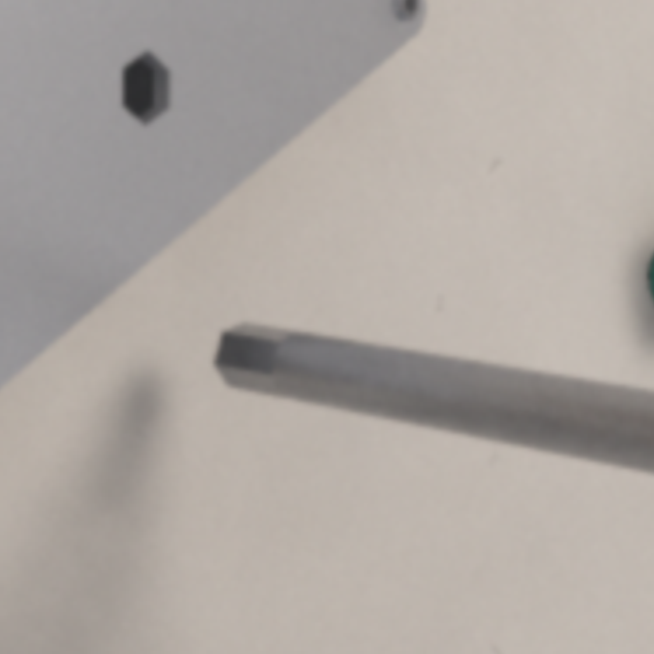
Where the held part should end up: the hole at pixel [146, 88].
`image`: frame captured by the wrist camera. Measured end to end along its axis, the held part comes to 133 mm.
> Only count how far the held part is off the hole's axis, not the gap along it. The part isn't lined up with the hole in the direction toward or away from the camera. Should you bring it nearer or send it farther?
Nearer

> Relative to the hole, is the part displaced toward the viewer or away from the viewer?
Away from the viewer

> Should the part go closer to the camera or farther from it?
Closer

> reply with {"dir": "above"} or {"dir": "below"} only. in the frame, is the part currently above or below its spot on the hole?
{"dir": "below"}

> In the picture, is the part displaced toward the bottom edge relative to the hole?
Yes

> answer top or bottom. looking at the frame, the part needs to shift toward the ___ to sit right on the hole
top

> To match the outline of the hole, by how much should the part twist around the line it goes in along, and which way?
Anticlockwise, 19°.

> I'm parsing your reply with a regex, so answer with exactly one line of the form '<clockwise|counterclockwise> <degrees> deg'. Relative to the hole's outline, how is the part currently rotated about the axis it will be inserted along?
clockwise 19 deg
